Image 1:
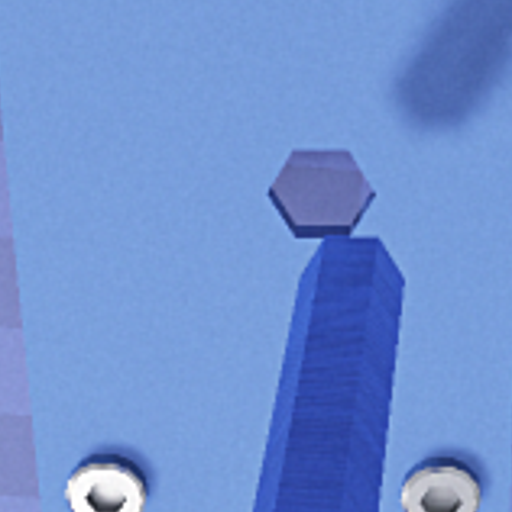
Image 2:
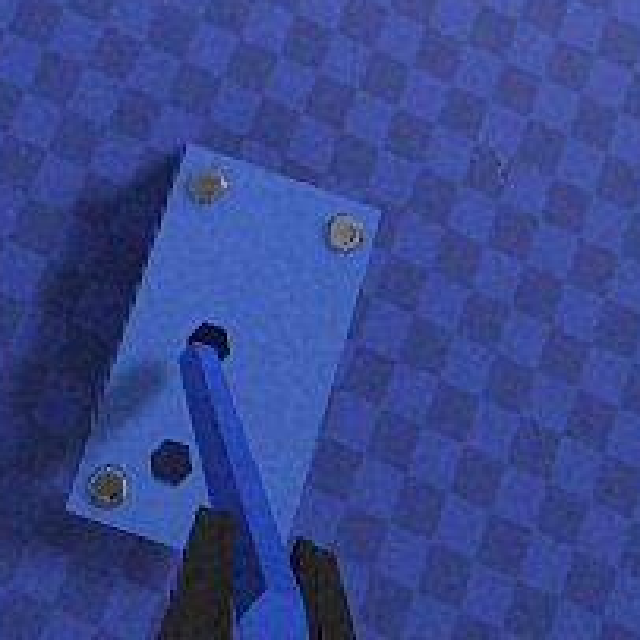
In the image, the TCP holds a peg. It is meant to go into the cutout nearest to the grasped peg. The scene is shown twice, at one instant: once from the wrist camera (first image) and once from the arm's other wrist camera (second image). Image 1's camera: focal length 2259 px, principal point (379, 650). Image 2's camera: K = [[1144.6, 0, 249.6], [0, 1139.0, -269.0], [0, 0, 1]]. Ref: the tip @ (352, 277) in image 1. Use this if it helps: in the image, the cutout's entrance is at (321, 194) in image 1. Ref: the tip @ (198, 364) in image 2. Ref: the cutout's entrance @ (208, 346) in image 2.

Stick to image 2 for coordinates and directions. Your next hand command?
Tilt the peg's rear end 2.1 degrees left, pivoting on its tip. Move the peg 2.5 mm right and 0.9 mm toward the bottom of the picture. Then slide it straight in.
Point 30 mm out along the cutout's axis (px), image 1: (301, 392)
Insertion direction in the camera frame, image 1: [0.02, -0.57, 0.82]
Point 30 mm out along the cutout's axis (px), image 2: (221, 403)
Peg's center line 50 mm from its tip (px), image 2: (235, 494)
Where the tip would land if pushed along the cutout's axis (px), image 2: (194, 340)
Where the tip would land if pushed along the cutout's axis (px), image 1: (358, 195)
